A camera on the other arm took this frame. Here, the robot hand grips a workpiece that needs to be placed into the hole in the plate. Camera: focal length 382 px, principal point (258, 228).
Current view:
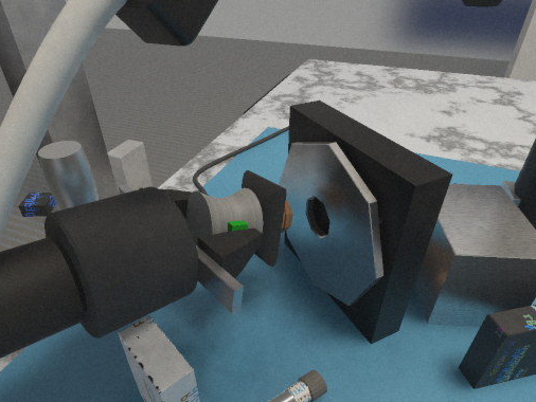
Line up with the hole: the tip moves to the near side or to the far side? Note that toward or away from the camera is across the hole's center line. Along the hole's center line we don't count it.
near side

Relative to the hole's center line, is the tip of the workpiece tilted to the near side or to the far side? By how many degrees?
far side, 12.0°

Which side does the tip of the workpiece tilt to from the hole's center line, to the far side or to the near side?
far side

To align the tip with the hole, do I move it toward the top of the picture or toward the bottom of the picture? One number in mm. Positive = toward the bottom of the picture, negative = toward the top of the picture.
+8.9

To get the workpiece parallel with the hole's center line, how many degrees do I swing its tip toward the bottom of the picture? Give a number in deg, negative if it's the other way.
-8.4

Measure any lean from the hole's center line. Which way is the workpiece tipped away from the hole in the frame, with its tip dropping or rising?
dropping
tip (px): (282, 214)
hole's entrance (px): (317, 217)
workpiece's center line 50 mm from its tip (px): (219, 221)
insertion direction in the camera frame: [0.90, -0.28, 0.34]
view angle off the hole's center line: 61.2°
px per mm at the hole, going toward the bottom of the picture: 1.4
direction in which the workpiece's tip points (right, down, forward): [0.84, -0.11, 0.52]
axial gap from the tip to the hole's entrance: 17.3 mm
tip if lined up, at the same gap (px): (295, 224)
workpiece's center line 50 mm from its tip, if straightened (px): (217, 234)
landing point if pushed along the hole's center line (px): (303, 208)
